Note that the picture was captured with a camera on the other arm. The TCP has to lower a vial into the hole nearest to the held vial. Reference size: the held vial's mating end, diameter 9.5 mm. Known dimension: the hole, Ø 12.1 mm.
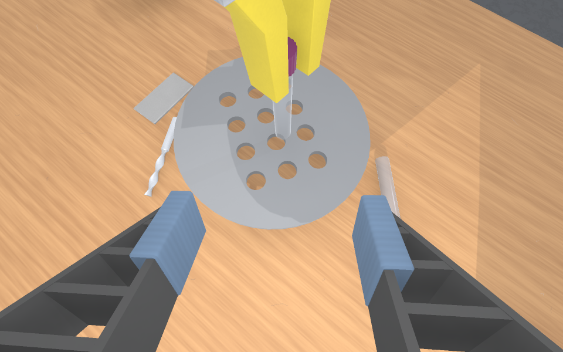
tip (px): [283, 133]
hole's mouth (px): [276, 141]
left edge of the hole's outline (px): [266, 141]
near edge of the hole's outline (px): [275, 150]
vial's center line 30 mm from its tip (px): [282, 103]
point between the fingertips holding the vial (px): [285, 75]
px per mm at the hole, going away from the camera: 1.4
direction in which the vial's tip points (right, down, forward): [0.02, 0.32, 0.95]
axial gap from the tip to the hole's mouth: 8.3 mm
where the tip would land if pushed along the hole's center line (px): [282, 139]
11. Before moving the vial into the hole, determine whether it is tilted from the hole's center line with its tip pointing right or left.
right
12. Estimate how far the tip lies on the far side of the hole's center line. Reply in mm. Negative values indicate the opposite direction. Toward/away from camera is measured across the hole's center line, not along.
1.7
